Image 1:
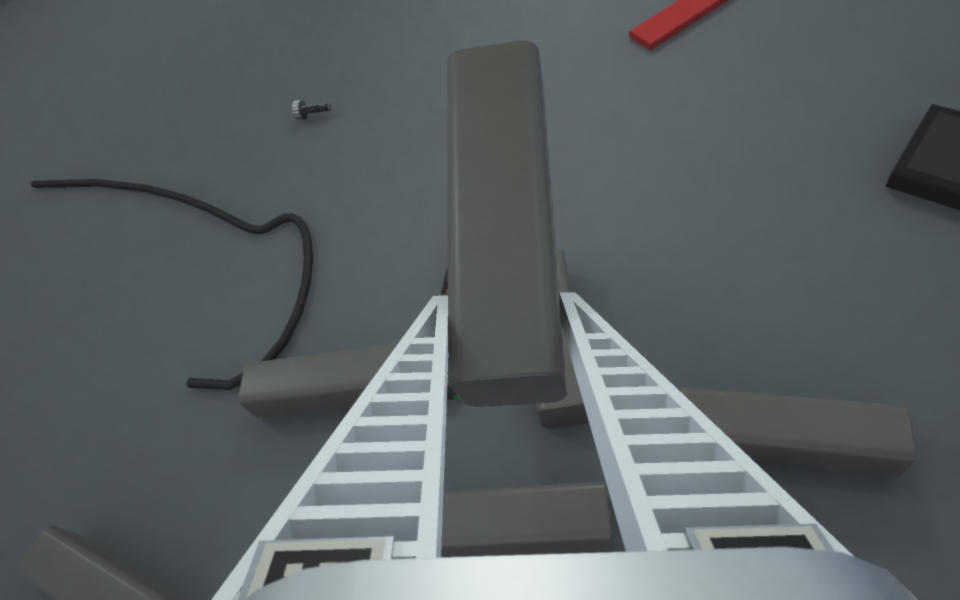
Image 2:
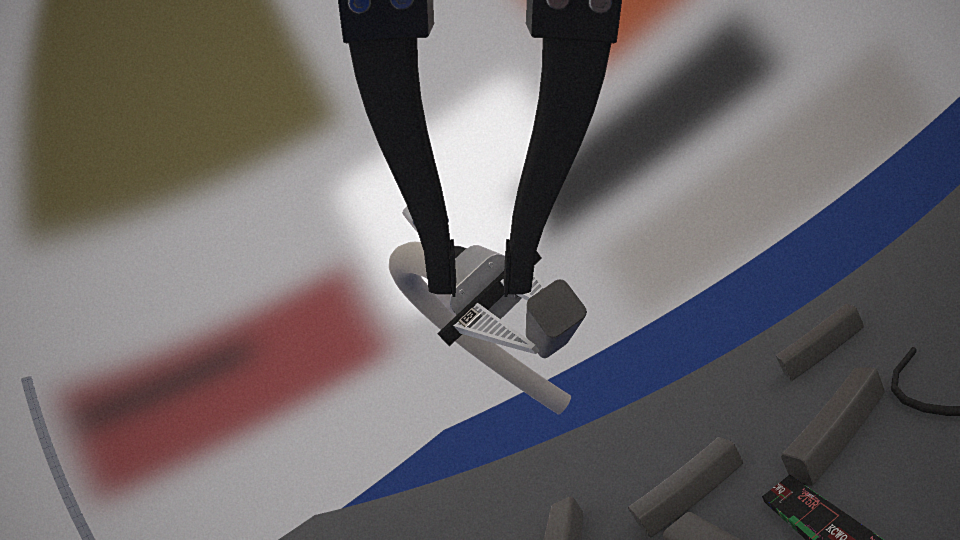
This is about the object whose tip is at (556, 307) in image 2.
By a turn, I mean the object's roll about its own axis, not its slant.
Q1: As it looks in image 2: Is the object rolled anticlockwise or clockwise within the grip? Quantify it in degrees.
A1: clockwise, 10°
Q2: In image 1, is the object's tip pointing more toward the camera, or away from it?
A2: away
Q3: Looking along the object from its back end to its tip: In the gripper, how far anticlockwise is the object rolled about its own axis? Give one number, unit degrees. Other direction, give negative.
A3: 10
